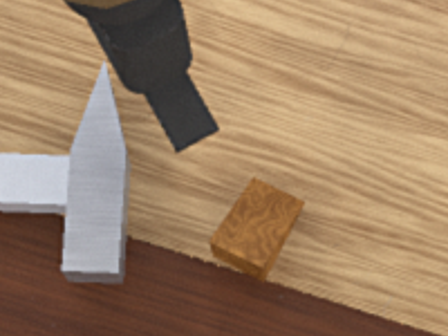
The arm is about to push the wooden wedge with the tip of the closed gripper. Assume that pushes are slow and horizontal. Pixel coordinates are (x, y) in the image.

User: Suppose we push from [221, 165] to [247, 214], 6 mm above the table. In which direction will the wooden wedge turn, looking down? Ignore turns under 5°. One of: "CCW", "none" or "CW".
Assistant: CW
